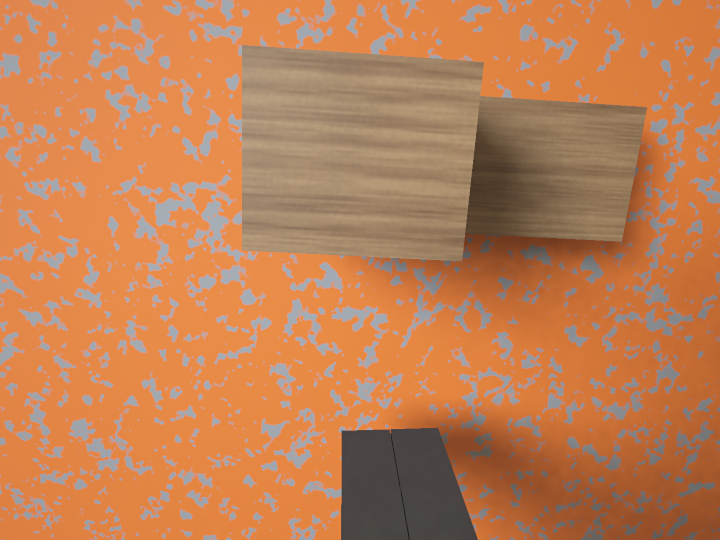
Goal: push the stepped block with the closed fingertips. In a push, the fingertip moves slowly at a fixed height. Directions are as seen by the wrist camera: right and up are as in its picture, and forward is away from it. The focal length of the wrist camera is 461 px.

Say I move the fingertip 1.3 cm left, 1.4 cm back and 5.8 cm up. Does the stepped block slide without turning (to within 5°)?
No

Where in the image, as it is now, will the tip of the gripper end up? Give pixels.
(334, 206)

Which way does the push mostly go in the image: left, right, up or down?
up
